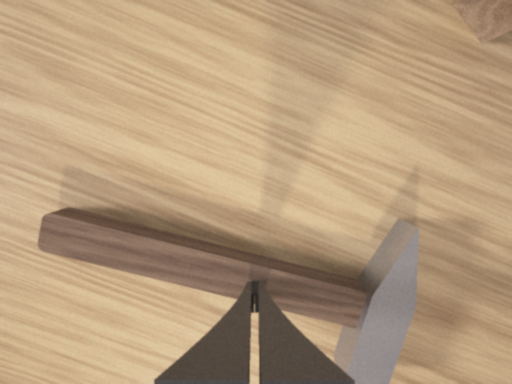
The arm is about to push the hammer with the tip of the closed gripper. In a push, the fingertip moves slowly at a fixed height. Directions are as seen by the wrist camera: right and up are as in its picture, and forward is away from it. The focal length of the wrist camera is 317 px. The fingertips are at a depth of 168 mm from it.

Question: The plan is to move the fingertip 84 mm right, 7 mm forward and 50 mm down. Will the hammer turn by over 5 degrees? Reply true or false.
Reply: true

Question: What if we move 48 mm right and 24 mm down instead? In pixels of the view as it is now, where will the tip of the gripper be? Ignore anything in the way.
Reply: (344, 335)

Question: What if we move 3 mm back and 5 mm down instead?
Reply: (254, 301)

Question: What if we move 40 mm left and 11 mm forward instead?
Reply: (184, 283)

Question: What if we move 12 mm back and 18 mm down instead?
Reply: (254, 333)

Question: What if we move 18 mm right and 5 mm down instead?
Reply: (288, 299)

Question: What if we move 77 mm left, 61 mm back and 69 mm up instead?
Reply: (25, 139)
